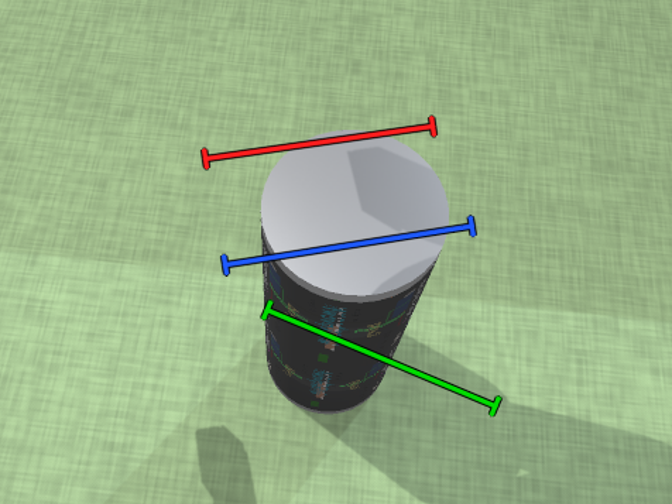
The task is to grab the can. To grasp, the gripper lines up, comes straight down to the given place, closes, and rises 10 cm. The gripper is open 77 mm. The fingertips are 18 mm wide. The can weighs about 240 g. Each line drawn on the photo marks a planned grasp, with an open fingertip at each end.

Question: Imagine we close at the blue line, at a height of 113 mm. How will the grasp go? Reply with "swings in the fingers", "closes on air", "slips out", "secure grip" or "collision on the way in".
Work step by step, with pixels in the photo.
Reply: Open fingertips: (225, 264) and (471, 226)
Way in: clear.
The fingers overlap it by 21 mm from their tips.
Width at the pads: 52 mm
Once gripped, the pads press on it head-on.
Weight: about 240 g
Center of mass: (337, 297), 1 mm horizontally from the middle of where it's gripped
The pads can hold that.
Answer: secure grip
